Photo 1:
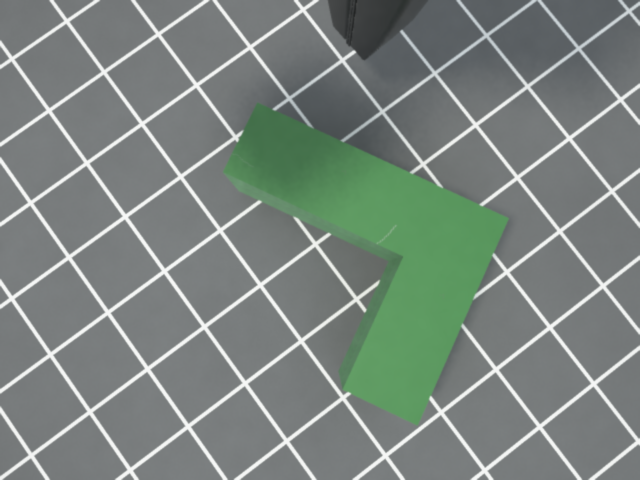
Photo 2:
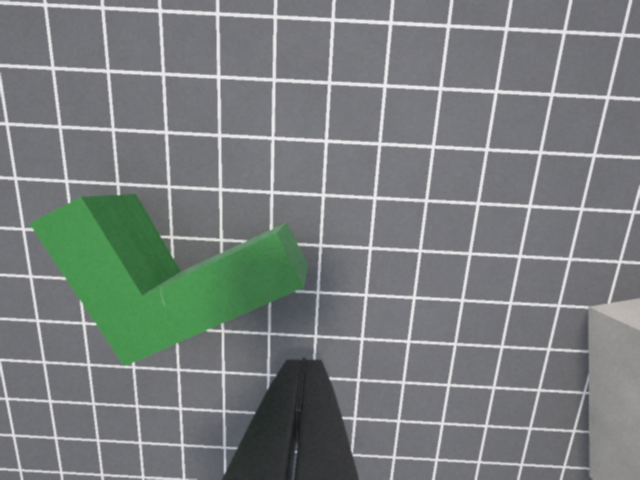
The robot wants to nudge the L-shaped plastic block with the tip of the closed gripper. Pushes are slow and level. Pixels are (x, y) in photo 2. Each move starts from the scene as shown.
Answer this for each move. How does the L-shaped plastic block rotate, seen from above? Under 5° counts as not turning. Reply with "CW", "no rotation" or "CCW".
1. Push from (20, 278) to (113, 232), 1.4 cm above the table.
CW
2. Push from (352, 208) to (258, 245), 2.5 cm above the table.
no rotation
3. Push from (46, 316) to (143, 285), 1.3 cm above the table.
no rotation
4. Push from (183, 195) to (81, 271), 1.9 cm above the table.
CCW
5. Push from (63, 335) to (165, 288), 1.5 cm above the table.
no rotation
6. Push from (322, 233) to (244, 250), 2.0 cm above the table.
no rotation
